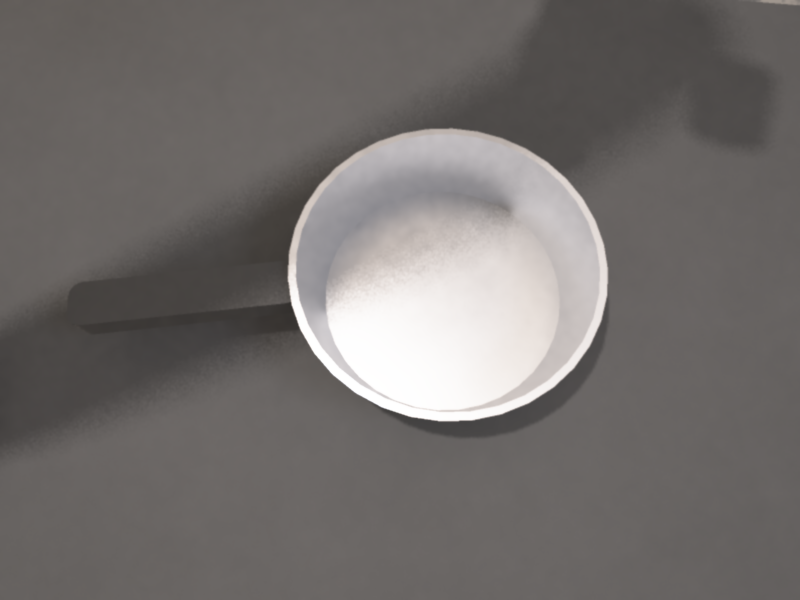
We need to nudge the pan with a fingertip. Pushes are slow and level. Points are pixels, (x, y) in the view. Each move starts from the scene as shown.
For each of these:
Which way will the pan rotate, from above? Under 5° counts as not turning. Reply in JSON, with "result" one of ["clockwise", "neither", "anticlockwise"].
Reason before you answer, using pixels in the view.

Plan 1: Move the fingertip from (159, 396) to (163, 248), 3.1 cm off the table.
Center of mass: (430, 286)
Looking along the push, its line passes 13.2 cm left of the center of mass.
Pushing on the left turns it clockwise.
Answer: {"result": "clockwise"}

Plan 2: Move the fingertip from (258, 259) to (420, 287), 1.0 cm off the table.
Center of mass: (430, 286)
Looking along the push, its line passes 0.1 cm left of the center of mass.
That leaves almost no lever to turn it.
Answer: {"result": "neither"}

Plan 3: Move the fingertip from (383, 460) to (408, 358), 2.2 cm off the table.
Center of mass: (430, 286)
Looking along the push, its line passes 0.1 cm left of the center of mass.
That leaves almost no lever to turn it.
Answer: {"result": "neither"}

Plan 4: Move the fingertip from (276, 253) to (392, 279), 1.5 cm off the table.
Center of mass: (430, 286)
The line of the push goes through the center of mass.
That leaves almost no lever to turn it.
Answer: {"result": "neither"}

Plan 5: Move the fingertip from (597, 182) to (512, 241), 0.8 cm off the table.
Center of mass: (430, 286)
Looking along the push, its line passes 0.4 cm left of the center of mass.
That leaves almost no lever to turn it.
Answer: {"result": "neither"}
